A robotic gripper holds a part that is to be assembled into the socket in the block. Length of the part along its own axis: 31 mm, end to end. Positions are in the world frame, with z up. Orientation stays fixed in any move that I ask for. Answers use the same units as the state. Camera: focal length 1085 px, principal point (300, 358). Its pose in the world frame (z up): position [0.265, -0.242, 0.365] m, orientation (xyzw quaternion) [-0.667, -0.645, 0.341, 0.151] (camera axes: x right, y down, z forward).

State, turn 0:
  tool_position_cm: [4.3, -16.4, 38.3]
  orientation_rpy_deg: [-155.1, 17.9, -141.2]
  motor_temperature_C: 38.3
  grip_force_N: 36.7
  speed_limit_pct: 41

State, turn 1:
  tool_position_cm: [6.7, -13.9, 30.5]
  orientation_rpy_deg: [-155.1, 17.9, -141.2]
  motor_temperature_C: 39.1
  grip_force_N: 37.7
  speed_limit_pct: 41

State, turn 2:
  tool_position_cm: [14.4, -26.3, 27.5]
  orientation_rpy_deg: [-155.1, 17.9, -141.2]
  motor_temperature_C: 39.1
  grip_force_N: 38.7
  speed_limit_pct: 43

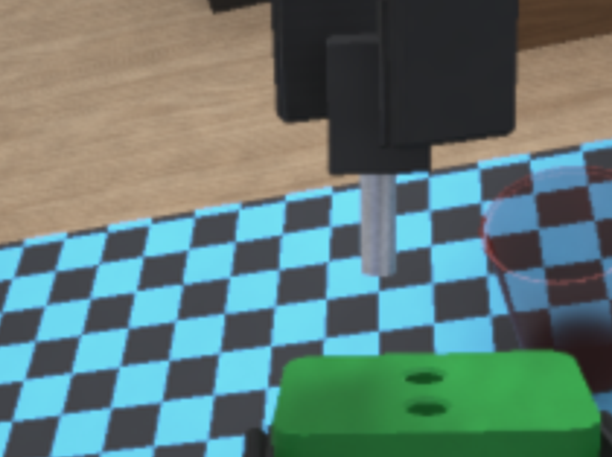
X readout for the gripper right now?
14.4
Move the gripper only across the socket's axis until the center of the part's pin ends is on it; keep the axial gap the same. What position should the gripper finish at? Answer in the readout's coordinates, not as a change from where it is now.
[14.4, -25.7, 27.4]
